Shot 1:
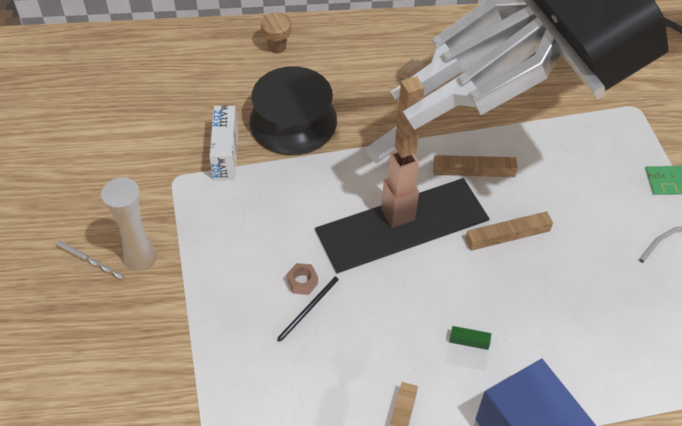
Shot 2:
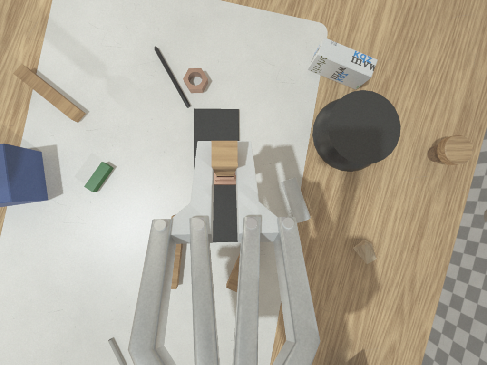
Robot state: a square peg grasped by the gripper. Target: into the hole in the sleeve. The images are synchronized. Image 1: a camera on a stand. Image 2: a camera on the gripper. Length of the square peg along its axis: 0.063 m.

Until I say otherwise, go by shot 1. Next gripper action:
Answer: It's lined up and straight, so slide it straight in.
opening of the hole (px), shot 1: [404, 157]
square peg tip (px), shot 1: [405, 149]
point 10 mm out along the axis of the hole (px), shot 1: [405, 148]
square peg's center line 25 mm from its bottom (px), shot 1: [408, 125]
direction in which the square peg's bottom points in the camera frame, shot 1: [0.00, 0.59, 0.81]
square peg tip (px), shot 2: [224, 167]
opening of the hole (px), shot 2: [225, 168]
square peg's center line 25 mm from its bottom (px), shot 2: [224, 163]
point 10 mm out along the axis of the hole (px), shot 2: [225, 167]
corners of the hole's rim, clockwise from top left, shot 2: [216, 159], [233, 159], [233, 177], [216, 177]
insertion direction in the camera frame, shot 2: [-0.06, 0.03, 1.00]
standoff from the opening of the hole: 9 mm
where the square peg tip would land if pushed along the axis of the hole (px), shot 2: [224, 168]
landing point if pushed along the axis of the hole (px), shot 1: [404, 157]
